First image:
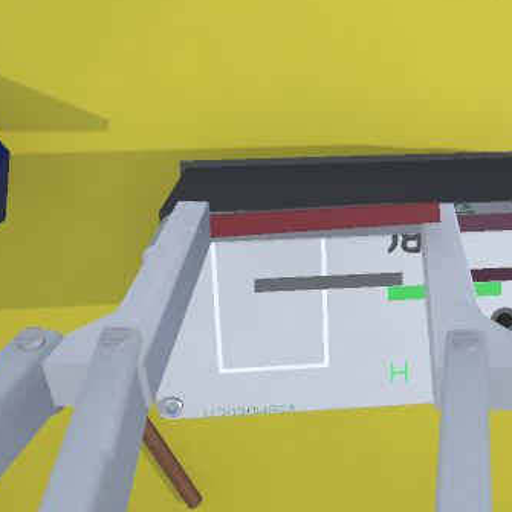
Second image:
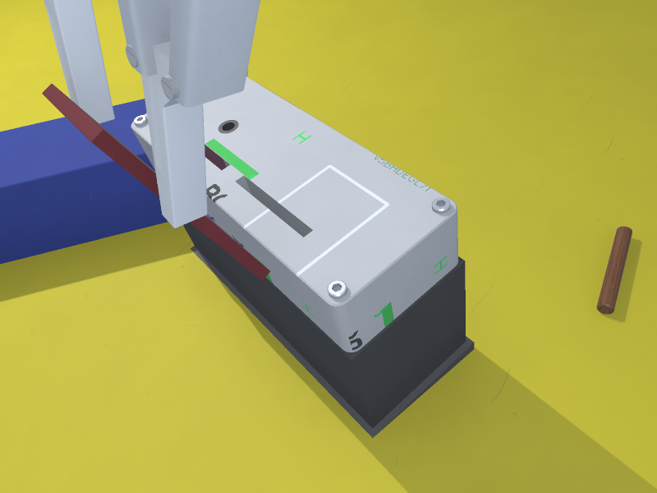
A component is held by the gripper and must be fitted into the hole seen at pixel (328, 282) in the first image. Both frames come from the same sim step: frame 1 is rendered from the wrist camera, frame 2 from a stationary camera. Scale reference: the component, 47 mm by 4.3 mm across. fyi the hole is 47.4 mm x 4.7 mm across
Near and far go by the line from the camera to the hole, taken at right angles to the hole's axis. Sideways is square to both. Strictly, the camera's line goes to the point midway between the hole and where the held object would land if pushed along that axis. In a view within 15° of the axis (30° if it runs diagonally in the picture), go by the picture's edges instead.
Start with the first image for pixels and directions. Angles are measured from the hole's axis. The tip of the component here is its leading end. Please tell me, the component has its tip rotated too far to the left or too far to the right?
Too far to the left.
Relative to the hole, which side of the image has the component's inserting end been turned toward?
Left
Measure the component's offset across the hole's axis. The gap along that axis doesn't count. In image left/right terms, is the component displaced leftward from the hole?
Yes
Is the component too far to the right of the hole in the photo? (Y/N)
N
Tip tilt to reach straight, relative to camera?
17° toward the camera.
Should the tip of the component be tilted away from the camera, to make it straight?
No
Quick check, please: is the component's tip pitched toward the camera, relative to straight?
No
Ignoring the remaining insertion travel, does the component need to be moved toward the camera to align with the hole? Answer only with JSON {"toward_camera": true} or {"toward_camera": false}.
{"toward_camera": false}
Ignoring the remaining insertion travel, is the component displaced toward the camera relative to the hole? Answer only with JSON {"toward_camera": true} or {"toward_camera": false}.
{"toward_camera": true}
